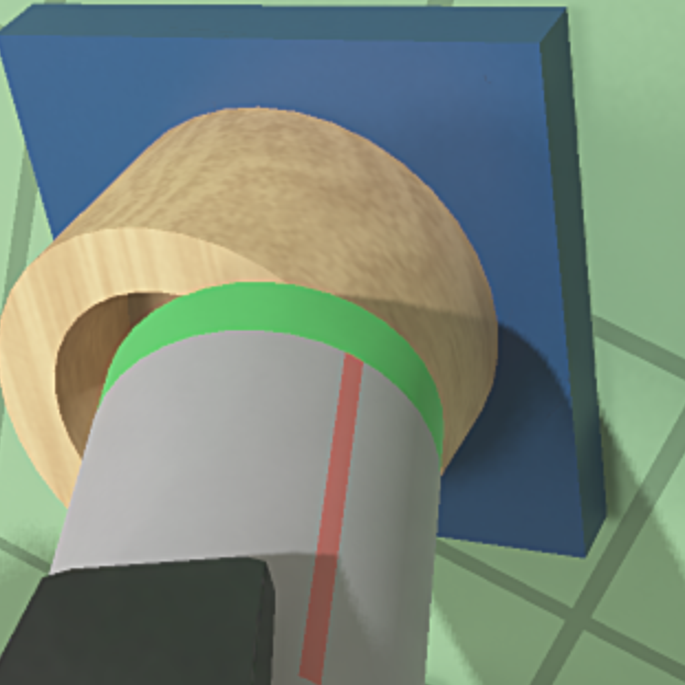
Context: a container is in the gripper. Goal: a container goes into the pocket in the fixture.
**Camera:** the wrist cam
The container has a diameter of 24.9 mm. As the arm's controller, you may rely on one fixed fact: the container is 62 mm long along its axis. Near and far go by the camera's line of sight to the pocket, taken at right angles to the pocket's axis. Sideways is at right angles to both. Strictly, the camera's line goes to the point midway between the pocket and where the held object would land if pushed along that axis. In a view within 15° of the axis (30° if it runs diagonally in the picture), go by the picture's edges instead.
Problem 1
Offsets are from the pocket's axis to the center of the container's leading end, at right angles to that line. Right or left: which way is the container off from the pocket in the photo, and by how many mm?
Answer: Right, 3.5 mm

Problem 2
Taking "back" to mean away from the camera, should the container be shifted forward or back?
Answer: back

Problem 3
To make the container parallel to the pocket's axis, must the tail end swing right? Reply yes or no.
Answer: No

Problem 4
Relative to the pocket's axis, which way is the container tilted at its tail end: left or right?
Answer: Right

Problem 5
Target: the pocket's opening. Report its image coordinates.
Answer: (195, 432)

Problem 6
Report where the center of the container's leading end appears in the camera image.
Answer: (275, 403)

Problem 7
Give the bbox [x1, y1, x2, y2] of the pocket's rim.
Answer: [55, 291, 344, 559]

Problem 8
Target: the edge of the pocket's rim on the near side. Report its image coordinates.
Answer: (267, 337)

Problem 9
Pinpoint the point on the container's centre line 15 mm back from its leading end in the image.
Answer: (250, 545)

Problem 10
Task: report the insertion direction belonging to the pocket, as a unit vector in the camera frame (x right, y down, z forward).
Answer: [0.43, -0.63, 0.65]

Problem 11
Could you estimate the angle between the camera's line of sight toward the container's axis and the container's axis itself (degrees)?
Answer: 41 deg

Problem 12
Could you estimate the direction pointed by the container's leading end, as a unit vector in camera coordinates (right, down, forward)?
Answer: [0.12, -0.71, 0.69]

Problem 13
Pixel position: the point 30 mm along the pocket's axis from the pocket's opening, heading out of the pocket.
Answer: (2, 676)

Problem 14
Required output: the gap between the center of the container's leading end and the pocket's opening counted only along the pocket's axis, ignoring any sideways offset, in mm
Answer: 5.6 mm

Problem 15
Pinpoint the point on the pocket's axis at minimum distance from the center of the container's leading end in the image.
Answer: (163, 473)

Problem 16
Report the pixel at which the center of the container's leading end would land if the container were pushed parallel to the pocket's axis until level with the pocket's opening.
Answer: (307, 362)

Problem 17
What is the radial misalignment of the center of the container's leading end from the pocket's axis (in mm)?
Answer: 14.2 mm
